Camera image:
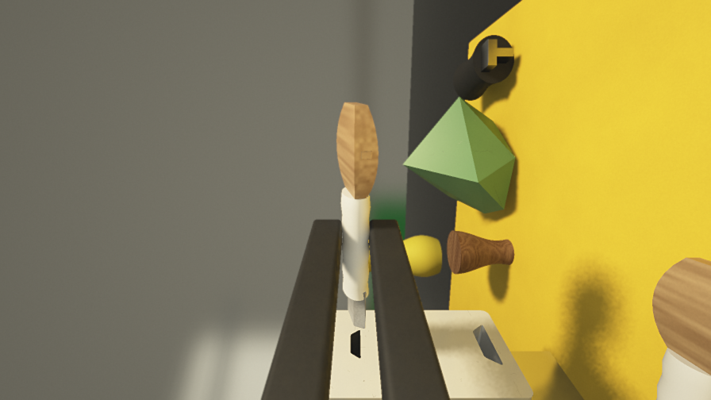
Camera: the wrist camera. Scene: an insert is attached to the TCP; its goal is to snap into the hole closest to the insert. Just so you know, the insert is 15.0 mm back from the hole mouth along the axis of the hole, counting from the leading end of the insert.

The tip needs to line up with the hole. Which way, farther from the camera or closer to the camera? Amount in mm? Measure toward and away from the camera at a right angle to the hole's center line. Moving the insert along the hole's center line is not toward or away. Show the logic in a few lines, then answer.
Tip at [355, 317], hole at [355, 343]
Gap along the axis ≈ 15.0 mm
Pushed straight in, it lands at [355, 343]
Its miss has a component of 0.0 px farther from the camera
Scale that way ≈ 1.84 px/mm
Offset = 0.0 / 1.84 = 0.0 mm
Answer: 0.0 mm
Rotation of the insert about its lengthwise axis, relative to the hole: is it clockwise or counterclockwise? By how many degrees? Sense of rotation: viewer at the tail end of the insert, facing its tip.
16° counterclockwise
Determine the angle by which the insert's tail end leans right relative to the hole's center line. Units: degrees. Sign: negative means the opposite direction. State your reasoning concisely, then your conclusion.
Tip at [355, 317]
50 mm back along its center line: [355, 209]
If it were straight, that would be at [355, 209]
The difference has a component of 0.0 px left
At about 2.76 px/mm, that's 0.0 / 2.76 = 0.0 mm
Its tail end leans asin(0.0 / 50) = 0° that way
Answer: 0
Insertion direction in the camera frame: [0.00, 0.93, 0.37]
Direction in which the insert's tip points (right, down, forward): [0.00, 0.93, 0.37]
